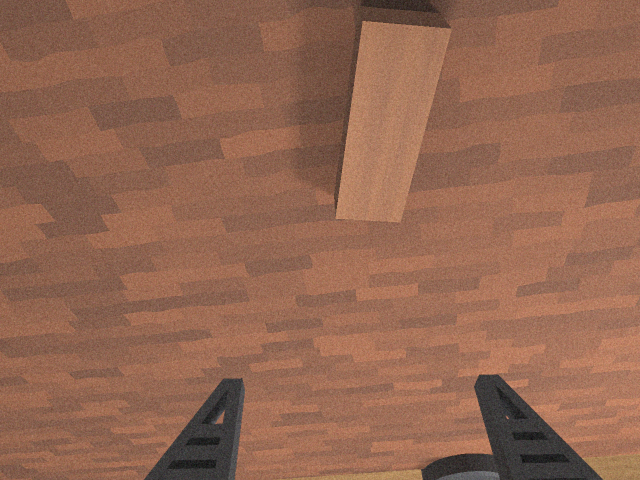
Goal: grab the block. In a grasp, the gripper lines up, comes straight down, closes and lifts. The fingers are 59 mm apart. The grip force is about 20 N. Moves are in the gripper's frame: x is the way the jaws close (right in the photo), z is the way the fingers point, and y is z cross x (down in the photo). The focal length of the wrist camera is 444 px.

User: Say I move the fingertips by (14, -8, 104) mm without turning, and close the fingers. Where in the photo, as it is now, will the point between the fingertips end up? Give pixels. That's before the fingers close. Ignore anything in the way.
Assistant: (374, 145)

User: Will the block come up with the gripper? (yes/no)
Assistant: no
